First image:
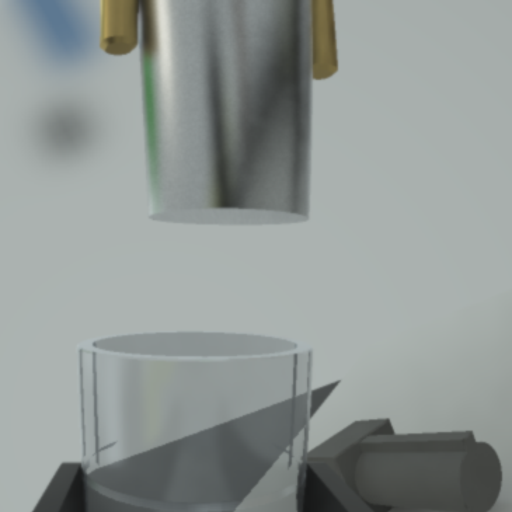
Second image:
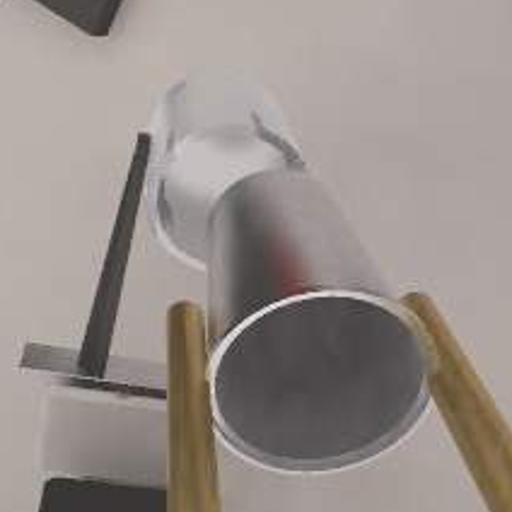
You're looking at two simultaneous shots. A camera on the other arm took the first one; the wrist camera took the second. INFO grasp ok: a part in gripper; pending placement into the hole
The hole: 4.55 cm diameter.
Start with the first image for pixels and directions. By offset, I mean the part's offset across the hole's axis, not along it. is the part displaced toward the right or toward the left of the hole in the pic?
toward the right
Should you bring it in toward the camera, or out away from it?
In toward the camera
